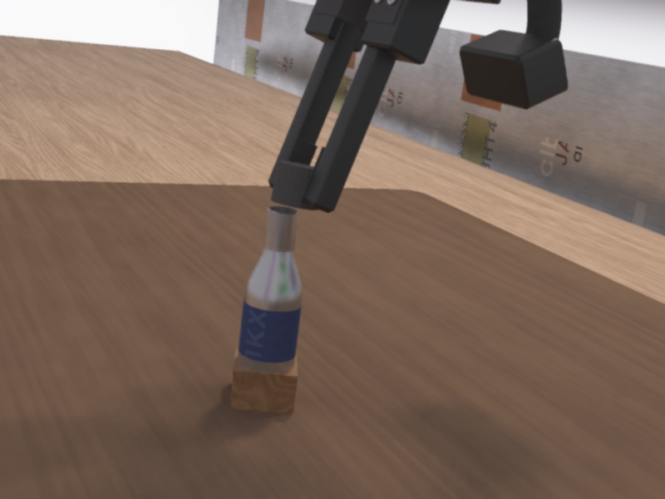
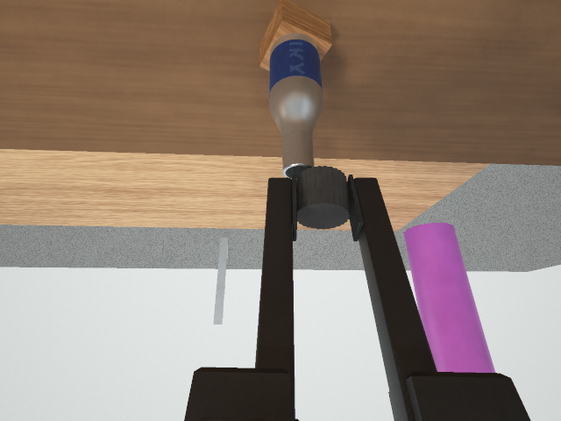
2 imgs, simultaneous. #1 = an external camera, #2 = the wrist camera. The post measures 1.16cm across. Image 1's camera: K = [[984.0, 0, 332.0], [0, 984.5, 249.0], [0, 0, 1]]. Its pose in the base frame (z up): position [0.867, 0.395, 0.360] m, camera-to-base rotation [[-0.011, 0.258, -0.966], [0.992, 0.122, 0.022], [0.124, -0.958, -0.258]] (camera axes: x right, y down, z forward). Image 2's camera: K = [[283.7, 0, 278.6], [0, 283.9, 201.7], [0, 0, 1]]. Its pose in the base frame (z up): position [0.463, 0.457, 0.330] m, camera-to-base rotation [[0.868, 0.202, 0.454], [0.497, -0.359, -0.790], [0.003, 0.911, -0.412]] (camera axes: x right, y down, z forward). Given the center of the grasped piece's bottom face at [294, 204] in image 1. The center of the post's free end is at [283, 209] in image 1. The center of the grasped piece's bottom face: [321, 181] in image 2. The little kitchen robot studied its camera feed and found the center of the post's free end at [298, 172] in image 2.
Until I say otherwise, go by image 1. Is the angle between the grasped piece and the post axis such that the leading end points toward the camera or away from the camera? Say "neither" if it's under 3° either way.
toward

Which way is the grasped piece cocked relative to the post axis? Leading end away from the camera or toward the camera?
toward

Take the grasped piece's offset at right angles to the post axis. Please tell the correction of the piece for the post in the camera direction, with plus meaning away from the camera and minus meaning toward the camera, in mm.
+7 mm

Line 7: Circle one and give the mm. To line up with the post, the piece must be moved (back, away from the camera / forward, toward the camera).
Back, away from the camera, 7 mm
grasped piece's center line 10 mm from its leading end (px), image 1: [300, 177]
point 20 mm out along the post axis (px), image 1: [289, 156]
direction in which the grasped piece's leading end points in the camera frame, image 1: [-0.21, 0.97, 0.15]
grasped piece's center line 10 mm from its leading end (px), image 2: [321, 205]
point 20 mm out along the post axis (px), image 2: [300, 225]
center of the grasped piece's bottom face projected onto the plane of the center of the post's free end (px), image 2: [320, 172]
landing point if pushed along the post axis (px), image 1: [293, 215]

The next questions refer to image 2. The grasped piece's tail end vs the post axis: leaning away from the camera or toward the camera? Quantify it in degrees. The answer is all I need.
8° toward
